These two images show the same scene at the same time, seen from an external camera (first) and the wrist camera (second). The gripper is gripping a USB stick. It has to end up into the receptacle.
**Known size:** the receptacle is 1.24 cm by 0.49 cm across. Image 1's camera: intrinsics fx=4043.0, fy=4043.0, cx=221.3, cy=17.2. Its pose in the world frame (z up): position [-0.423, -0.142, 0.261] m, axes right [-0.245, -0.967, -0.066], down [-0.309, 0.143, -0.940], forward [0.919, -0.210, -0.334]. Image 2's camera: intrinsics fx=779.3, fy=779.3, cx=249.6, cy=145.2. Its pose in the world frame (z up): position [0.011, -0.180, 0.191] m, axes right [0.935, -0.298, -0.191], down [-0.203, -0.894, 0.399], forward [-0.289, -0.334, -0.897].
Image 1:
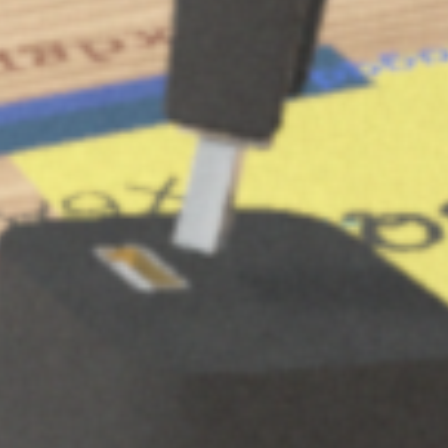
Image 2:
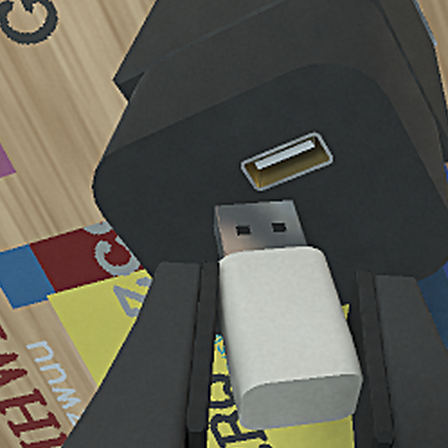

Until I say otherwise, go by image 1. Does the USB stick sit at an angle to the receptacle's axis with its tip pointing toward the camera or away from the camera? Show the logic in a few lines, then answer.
If it were straight, the USB stick would be seen about 71° from end-on
It's seen about 87° from end-on
Its back end leans 87 - 71 = 16° away from the camera, so its tip points toward the camera
Answer: Toward
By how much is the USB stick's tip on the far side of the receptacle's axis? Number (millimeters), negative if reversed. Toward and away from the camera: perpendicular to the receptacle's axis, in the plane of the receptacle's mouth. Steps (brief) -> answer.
Image 1: tip at (199, 248), receptacle at (140, 268)
Image 2: tip at (253, 212), receptacle at (286, 162)
Let g be the gap along the axis, d the offset away from image 1's camera, and s the offset to the right in image 1
s ≈ 6.2 mm
In image 1 it looks 2.7 mm out along the axis: 0.95 g + 0.33 d = 2.7
In image 2 it looks -4.0 mm across the axis (right is positive): 0.99 d + 0.14 s = -4.0
Solving: g = 4.6 mm, d = -4.9 mm
Answer: -4.9
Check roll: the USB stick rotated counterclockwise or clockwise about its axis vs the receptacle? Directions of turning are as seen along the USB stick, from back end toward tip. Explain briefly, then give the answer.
Across its tip, its midline runs from (179, 243) to (219, 253)
Matched to the receptacle, that would run from (181, 244) to (217, 252)
So it's rolled about 33° clockwise
Answer: Clockwise
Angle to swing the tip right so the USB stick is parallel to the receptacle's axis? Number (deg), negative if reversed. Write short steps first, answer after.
Tip at (199, 248)
10 mm back along its center line: (219, 158)
If it were straight, that would be at (207, 161)
The difference has a component of 12.1 px right
At about 9.2 px/mm, that's 12.1 / 9.2 = 1.3 mm
Its back end leans asin(1.3 / 10) = 7° that way, so its tip points left
Answer: +7
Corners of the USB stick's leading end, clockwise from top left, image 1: (173, 245), (184, 242), (224, 251), (213, 254)
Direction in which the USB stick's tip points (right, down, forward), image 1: [-0.22, 0.98, -0.01]
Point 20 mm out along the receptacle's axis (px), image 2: (275, 248)
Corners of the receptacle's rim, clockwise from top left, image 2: (242, 164), (315, 134), (330, 159), (258, 188)
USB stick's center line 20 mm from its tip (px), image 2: (280, 317)
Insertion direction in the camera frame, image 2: [0.11, -0.54, 0.84]
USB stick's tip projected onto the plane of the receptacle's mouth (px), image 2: (256, 195)
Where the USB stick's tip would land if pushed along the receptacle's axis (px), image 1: (195, 288)
